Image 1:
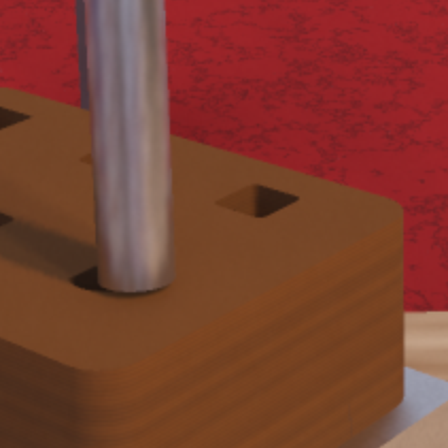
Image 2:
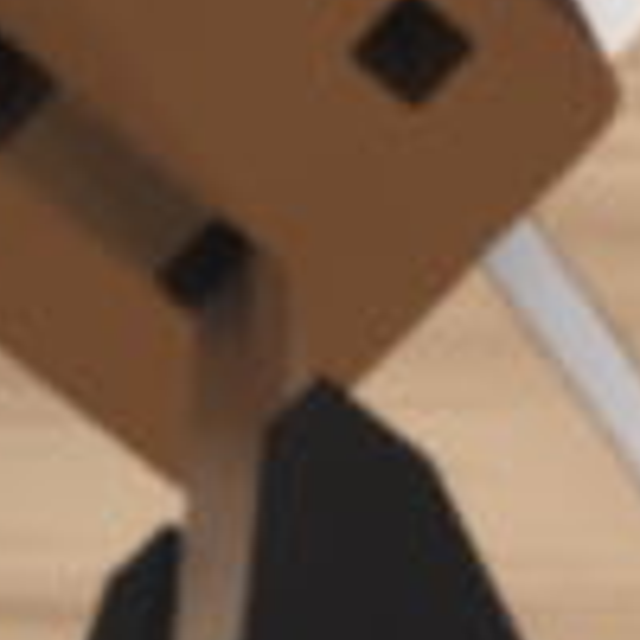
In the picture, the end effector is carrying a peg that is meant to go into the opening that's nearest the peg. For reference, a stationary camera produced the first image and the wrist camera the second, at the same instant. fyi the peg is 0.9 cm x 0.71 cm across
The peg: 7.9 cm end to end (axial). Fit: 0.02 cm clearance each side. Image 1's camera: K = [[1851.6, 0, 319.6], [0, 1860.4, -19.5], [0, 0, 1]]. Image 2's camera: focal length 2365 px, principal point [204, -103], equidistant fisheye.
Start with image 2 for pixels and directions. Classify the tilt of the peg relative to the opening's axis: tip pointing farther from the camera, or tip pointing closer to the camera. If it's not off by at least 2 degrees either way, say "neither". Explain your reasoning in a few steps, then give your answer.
Tip at [245, 300]
50 mm back along its center line: [247, 508]
If it were straight, that would be at [249, 579]
The difference has a component of 69.1 px closer to the camera
At about 12.63 px/mm, that's 69.1 / 12.63 = 5.5 mm
Its rear end leans asin(5.5 / 50) = 6° that way, so its tip points farther from the camera
Answer: Farther
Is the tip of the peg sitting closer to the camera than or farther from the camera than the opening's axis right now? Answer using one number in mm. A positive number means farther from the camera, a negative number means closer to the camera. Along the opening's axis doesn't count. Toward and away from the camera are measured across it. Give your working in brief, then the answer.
Image 2: tip at [245, 300], opening at [206, 266]
Image 1: tip at [136, 278], opening at [108, 273]
Let g be the gap along the axis, d the offset away from image 2's camera, and s the offset to the right in image 2
s ≈ 3.5 mm
In image 2 it looks 2.9 mm out along the axis: 0.38 g + 0.93 d - 0.02 s = 2.9
In image 1 it looks -0.8 mm out along the axis: 0.91 g - 0.42 d - 0.04 s = -0.8
Solving: g = 0.6 mm, d = 2.9 mm
Answer: +2.9
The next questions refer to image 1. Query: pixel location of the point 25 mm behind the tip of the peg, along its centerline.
[127, 65]
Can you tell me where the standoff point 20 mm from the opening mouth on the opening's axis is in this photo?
[99, 112]
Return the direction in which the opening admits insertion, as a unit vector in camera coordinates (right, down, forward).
[0.02, 0.96, 0.28]
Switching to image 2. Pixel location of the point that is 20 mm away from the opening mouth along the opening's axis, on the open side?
[203, 359]
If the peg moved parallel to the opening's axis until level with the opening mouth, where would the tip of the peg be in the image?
[245, 297]
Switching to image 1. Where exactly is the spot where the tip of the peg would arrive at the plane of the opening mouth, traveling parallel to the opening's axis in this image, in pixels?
[136, 283]
